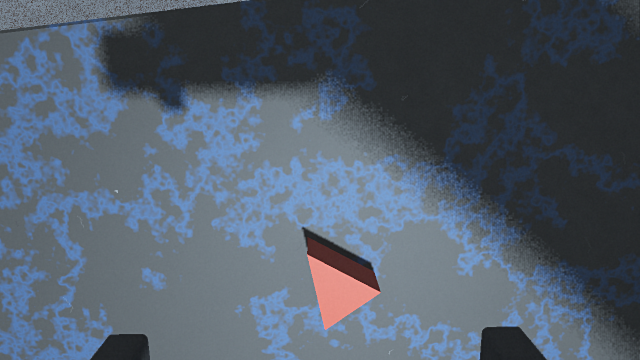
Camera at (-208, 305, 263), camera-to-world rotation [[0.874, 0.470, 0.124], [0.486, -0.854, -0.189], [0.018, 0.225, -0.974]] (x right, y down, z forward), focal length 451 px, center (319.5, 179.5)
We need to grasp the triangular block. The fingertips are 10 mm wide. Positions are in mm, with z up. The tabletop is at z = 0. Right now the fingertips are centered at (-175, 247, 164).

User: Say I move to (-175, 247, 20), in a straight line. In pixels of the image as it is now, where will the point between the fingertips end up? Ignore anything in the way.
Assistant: (313, 198)

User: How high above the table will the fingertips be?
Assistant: 20 mm

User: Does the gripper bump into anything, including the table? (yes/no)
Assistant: no
